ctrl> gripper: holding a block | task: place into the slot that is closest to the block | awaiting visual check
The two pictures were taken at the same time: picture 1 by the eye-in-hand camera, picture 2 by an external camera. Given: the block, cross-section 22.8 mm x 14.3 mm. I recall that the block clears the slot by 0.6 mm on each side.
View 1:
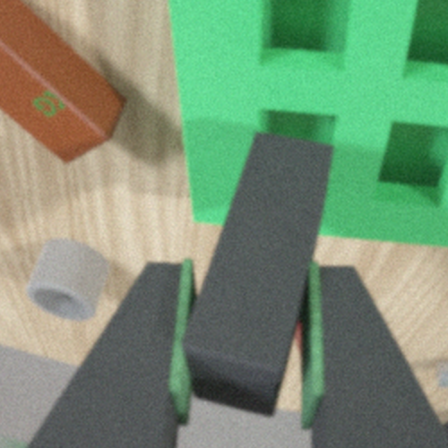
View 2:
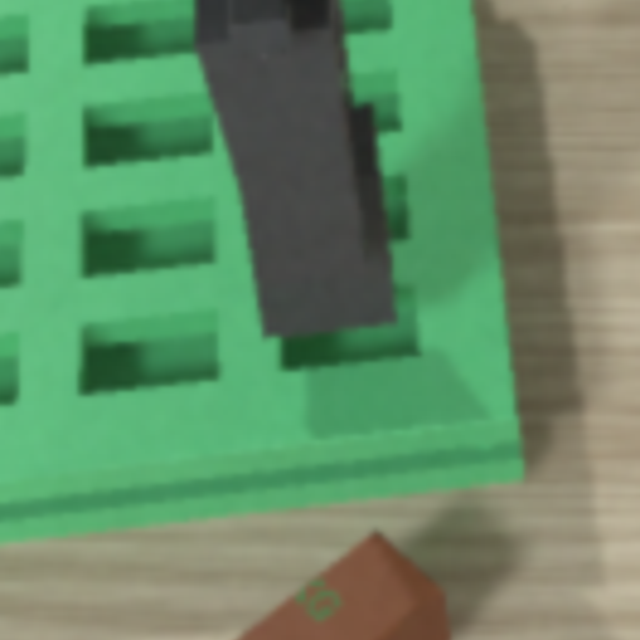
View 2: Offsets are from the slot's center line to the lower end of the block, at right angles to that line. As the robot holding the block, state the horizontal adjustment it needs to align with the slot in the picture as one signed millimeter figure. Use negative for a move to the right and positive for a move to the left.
-2.6 mm
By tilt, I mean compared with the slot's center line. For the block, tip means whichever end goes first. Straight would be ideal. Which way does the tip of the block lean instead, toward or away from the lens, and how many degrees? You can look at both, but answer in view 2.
Away from the lens, 7°
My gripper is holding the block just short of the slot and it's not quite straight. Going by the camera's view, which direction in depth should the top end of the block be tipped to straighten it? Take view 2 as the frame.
Away from the camera
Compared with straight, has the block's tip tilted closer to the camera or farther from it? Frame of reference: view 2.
Farther from the camera.
